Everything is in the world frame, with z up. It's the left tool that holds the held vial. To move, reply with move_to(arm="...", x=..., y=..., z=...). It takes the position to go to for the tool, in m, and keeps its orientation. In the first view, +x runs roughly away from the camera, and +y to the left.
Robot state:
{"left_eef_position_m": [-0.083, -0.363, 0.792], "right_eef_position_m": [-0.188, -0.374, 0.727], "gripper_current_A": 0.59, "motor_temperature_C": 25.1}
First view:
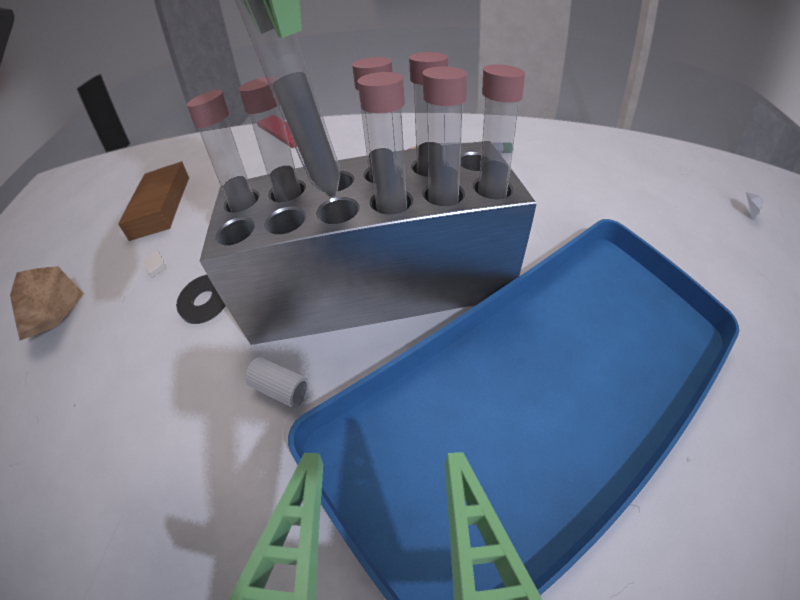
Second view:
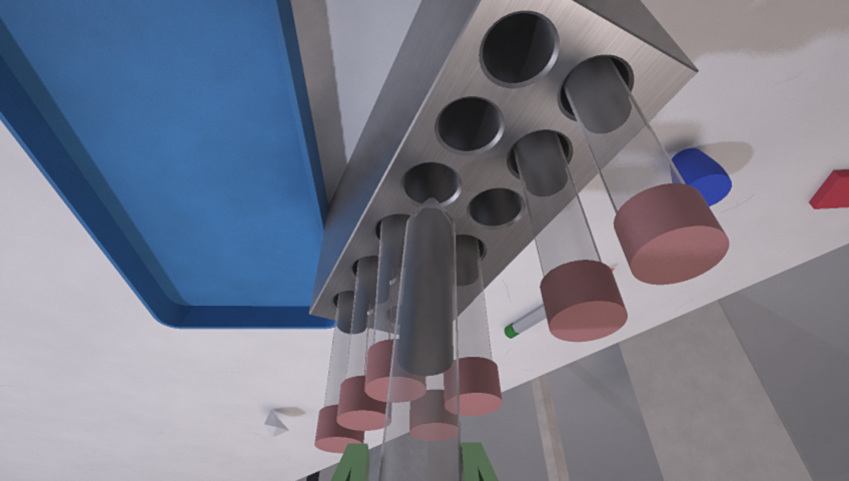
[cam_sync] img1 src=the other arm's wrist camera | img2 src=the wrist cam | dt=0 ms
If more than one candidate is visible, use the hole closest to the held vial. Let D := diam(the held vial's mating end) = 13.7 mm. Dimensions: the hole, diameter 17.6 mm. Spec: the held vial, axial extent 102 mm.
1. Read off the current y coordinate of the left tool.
-0.363 m
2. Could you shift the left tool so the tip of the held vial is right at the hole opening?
move_to(arm="left", x=-0.083, y=-0.364, z=0.784)
